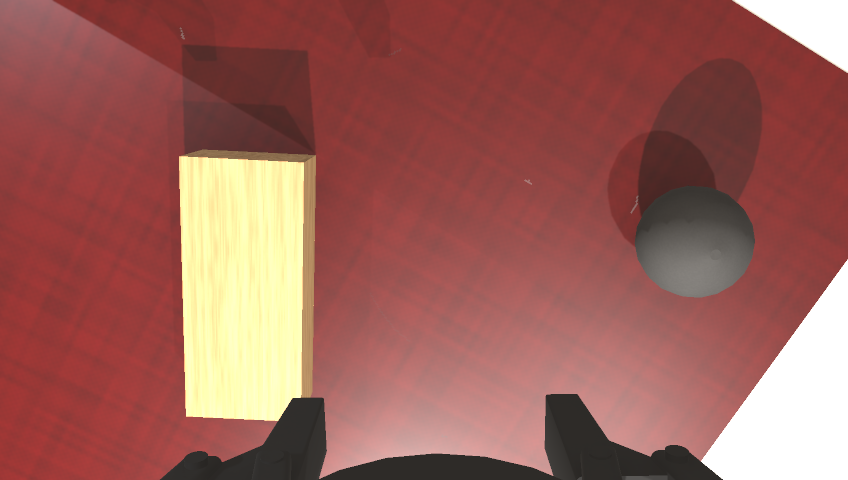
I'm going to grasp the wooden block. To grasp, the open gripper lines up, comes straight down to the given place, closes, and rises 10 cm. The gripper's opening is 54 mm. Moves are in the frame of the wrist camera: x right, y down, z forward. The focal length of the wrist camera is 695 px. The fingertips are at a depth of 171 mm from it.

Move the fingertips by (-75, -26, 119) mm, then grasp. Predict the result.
It's held firmly, and lifts cleanly.
